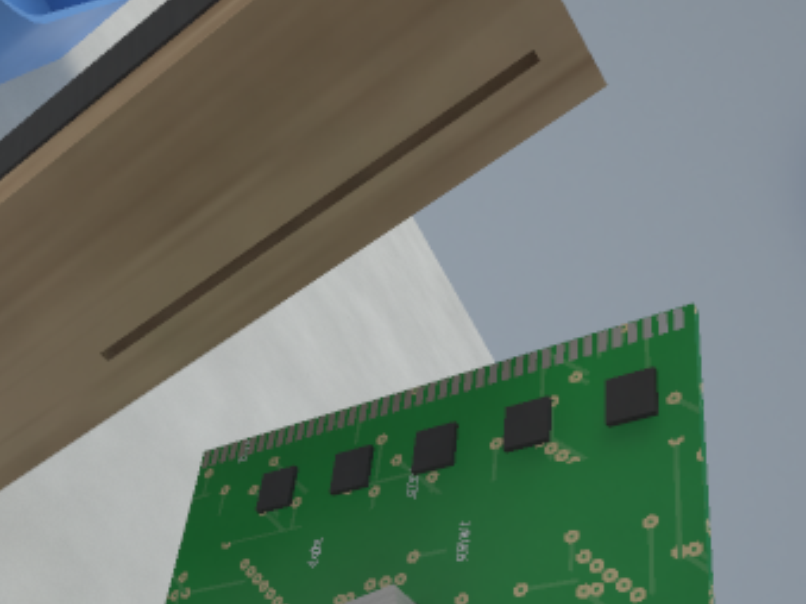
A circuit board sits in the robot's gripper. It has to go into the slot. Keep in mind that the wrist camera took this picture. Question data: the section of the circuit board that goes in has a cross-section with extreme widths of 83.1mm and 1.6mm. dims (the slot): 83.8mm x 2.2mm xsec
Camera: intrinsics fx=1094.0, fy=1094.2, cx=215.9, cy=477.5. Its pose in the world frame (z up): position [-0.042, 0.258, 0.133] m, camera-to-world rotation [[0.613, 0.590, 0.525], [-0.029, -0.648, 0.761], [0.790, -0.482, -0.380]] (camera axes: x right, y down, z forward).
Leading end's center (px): [414, 390]
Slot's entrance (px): [300, 220]
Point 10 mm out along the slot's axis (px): [309, 253]
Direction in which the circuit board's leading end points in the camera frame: [0.20, -0.82, 0.54]
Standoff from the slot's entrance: 26.0 mm
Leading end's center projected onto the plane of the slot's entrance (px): [383, 294]
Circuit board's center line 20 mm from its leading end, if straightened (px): [443, 480]
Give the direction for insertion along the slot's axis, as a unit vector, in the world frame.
[-0.07, 1.00, 0.00]
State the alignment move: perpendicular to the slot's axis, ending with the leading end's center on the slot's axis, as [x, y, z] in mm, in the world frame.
[-20.8, -1.4, -2.8]
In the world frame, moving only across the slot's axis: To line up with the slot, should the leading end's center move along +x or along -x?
-x
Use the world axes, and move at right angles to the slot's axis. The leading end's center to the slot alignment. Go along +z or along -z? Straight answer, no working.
-z
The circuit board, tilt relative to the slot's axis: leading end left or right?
Right
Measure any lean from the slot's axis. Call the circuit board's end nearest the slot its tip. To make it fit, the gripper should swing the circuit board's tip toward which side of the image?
Left
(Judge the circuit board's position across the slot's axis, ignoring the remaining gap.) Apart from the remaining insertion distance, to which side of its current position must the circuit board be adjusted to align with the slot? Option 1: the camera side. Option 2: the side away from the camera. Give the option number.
1
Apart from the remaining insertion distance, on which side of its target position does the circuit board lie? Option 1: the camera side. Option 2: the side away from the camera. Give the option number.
2
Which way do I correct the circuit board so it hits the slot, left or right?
left
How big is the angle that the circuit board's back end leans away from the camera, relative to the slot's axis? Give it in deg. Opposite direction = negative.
7.5
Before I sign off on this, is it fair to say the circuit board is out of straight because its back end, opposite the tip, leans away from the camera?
Yes
